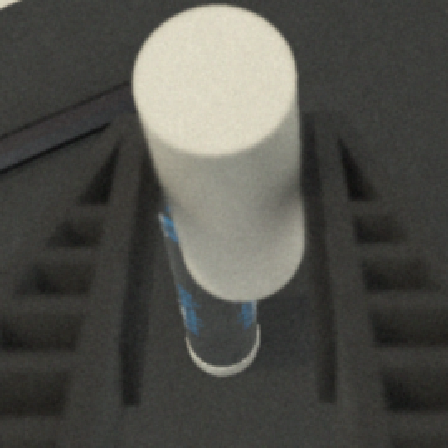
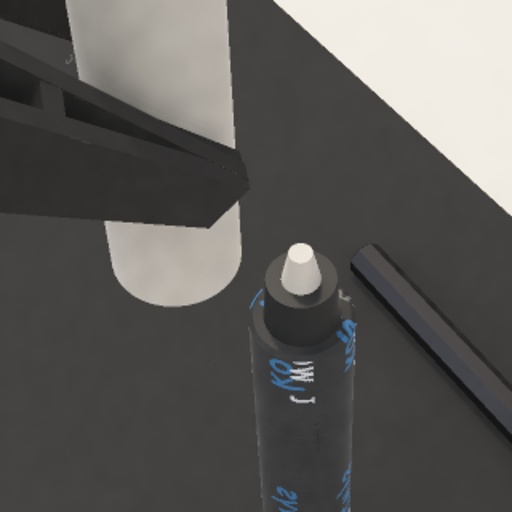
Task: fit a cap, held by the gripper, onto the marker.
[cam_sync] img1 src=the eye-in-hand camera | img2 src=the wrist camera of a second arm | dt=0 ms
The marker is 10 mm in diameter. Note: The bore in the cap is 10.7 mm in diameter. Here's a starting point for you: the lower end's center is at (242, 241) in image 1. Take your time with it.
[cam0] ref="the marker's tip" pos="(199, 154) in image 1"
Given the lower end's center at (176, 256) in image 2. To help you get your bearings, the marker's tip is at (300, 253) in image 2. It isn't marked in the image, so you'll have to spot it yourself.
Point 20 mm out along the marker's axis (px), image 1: (191, 96)
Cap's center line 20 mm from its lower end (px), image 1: (232, 184)
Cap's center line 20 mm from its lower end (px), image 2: (161, 130)
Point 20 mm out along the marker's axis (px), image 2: (298, 142)
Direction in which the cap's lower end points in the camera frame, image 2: [0.04, 0.56, 0.83]
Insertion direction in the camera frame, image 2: [0.05, 0.53, 0.85]
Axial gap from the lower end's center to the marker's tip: 11.1 mm
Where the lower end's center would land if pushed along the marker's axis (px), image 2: (184, 313)
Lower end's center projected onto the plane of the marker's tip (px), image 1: (244, 267)

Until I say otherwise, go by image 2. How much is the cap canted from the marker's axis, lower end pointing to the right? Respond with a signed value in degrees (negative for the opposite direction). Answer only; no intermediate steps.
-0.7

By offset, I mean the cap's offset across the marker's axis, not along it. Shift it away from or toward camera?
Away

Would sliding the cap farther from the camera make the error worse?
No

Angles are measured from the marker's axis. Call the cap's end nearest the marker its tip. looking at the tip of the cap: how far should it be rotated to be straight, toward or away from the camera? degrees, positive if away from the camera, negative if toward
+2.2°

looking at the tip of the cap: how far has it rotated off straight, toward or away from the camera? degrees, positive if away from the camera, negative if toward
-2.2°
